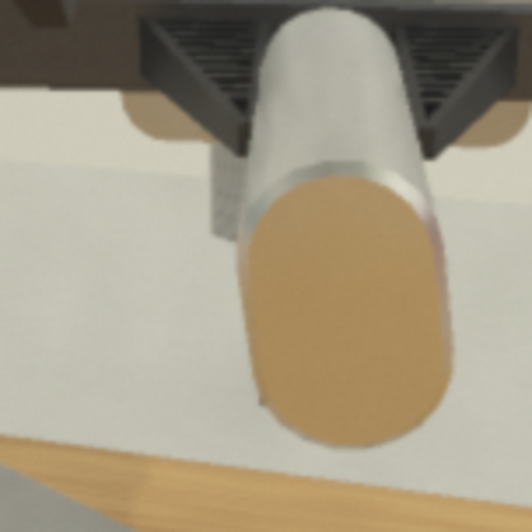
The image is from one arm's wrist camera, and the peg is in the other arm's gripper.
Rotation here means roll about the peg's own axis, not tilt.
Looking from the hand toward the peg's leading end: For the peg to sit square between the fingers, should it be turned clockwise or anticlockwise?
anticlockwise
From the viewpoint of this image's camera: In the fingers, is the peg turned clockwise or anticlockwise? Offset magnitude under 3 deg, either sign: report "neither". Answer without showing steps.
anticlockwise
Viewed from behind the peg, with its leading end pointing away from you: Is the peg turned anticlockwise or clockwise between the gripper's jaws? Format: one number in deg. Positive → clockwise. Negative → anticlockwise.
+8
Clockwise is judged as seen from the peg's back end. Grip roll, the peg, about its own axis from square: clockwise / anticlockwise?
clockwise
